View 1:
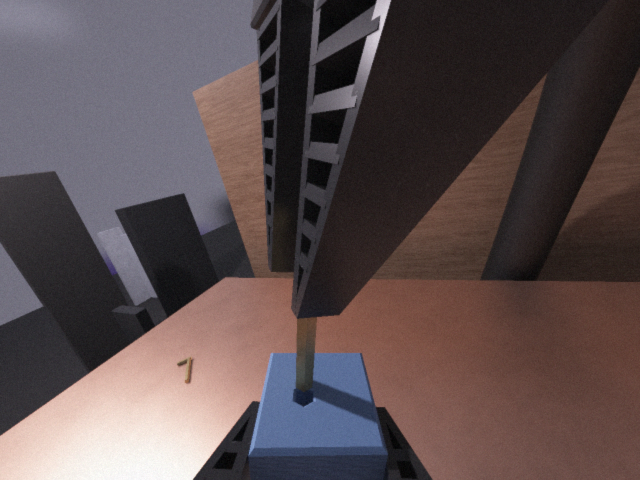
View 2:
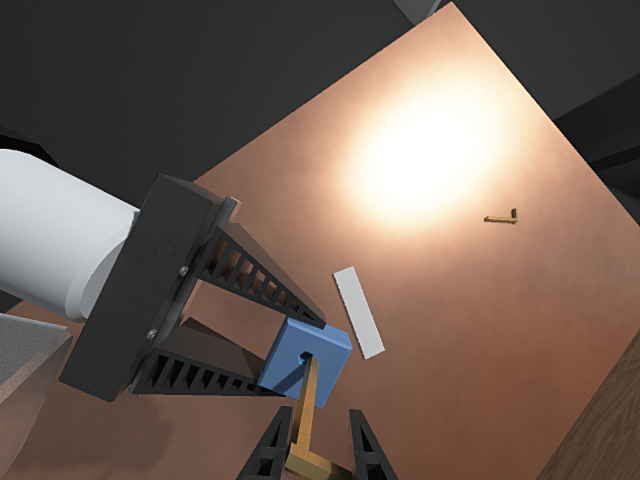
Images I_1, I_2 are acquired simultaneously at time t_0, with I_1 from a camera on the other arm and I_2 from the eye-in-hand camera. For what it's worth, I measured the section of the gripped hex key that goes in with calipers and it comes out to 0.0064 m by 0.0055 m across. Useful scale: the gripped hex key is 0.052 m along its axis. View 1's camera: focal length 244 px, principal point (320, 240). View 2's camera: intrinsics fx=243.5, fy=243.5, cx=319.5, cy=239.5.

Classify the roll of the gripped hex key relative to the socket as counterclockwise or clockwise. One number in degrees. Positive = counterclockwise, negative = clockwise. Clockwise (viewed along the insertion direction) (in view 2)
1

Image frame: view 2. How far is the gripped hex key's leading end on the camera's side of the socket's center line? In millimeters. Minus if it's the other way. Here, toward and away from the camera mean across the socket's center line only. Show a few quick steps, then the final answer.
View 2: tip at (313, 361), socket at (305, 358)
View 1: tip at (304, 383), socket at (304, 395)
Let g be the gap along the axis, d the offset away from view 2's camera, and s the offset to the right in view 2
s ≈ 3.5 mm
In view 2 it looks 1.5 mm out along the axis: 0.53 g + 0.85 d - 0.02 s = 1.5
In view 1 it looks -0.1 mm across the axis (right is positive): 0.9 d - 0.43 s = -0.1
Solving: g = 0.5 mm, d = 1.6 mm
Answer: -1.6

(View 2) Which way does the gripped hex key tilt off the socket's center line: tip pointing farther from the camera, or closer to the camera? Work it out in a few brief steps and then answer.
If it were straight, the gripped hex key would be seen about 33° from end-on
It's seen about 31° from end-on
Its rear end leans 33 - 31 = 2° closer to the camera, so its tip points farther from the camera
Answer: farther

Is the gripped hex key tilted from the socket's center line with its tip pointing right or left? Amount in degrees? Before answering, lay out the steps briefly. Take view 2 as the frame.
Tip at (313, 361)
50 mm back along its center line: (296, 462)
If it were straight, that would be at (319, 468)
The difference has a component of 22.9 px left
At about 3.54 px/mm, that's 22.9 / 3.54 = 6.5 mm
Its rear end leans asin(6.5 / 50) = 7° that way, so its tip points right
Answer: right, 7 degrees
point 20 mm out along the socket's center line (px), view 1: (304, 343)
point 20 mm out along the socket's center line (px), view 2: (306, 387)
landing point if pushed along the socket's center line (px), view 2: (313, 361)
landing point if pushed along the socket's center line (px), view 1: (304, 384)

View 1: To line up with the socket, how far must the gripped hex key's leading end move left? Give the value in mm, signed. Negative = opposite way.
-0.1
